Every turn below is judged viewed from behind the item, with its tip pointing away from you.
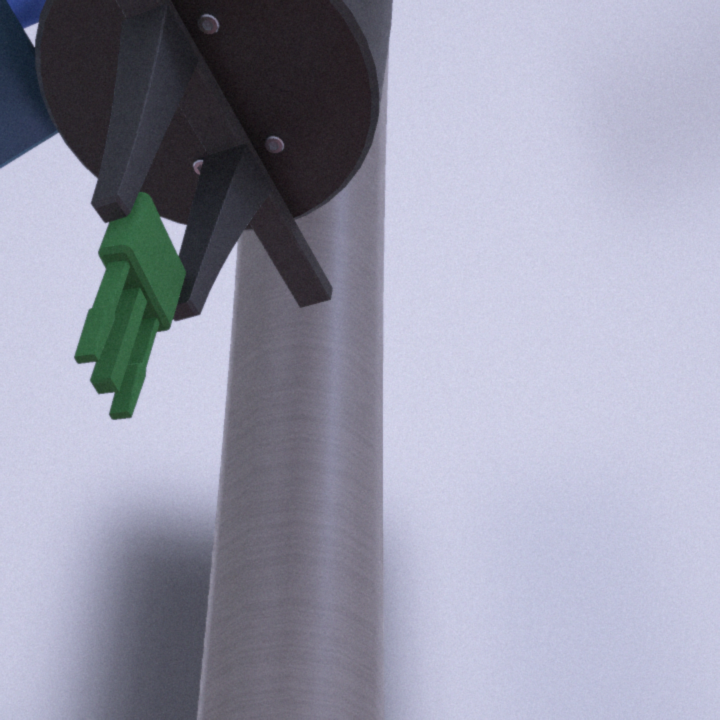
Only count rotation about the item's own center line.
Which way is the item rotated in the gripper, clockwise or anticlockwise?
Anticlockwise
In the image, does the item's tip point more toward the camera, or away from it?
Toward
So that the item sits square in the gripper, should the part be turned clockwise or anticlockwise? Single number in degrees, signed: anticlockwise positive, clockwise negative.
-9
